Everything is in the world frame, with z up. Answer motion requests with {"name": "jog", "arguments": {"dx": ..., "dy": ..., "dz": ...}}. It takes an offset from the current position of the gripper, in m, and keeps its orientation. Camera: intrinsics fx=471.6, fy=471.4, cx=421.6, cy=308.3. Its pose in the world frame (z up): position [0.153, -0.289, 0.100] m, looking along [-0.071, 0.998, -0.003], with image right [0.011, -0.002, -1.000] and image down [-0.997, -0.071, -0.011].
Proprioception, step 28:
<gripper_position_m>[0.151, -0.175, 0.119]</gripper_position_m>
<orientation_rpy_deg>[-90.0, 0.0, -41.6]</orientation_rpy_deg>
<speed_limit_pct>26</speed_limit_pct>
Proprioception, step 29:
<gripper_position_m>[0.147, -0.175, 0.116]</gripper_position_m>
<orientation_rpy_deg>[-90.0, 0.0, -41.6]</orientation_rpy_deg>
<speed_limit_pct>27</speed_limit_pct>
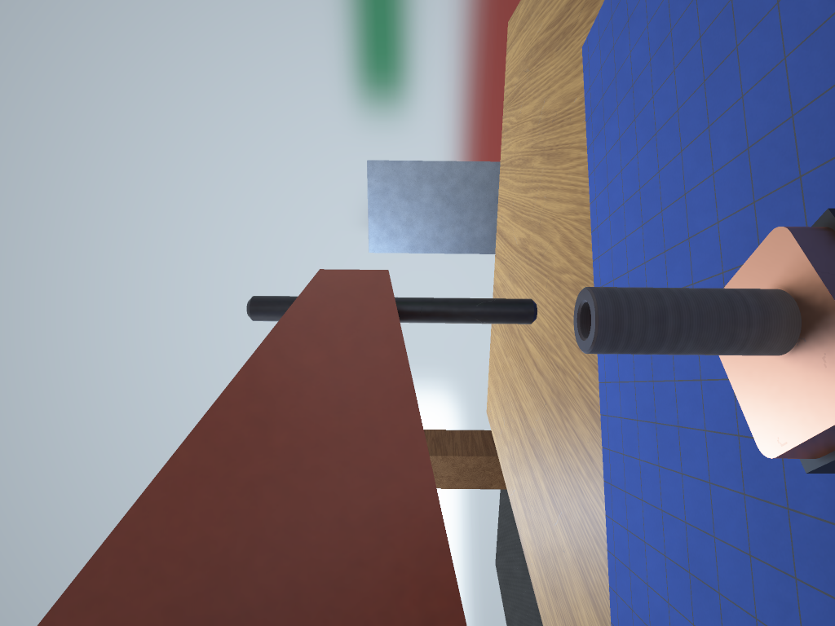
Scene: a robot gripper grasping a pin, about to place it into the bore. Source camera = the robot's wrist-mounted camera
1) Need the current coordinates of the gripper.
[0.147, -0.175, 0.116]
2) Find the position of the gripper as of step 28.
[0.151, -0.175, 0.119]
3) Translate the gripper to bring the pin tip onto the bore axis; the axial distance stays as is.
{"name": "jog", "arguments": {"dx": 0.000, "dy": -0.019, "dz": 0.000}}
